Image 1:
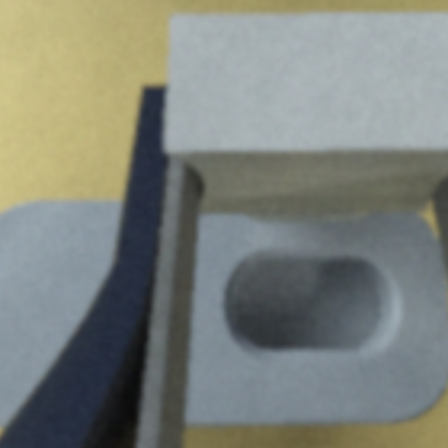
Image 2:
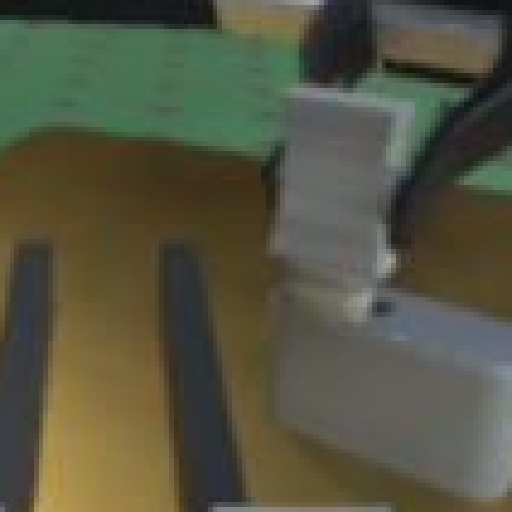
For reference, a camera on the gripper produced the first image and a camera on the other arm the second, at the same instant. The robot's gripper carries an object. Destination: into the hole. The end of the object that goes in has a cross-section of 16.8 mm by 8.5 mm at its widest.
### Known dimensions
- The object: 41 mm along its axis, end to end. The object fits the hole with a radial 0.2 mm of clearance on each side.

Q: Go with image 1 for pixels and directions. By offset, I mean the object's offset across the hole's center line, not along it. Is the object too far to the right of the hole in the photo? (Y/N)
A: N

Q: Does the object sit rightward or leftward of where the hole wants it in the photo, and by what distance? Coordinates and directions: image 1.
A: Leftward, 1 mm

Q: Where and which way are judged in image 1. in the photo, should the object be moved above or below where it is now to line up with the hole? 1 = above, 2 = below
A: 2

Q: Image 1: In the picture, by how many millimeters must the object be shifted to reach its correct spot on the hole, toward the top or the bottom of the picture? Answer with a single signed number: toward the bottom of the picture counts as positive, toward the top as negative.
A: +12 mm

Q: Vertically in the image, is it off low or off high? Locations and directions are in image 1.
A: High
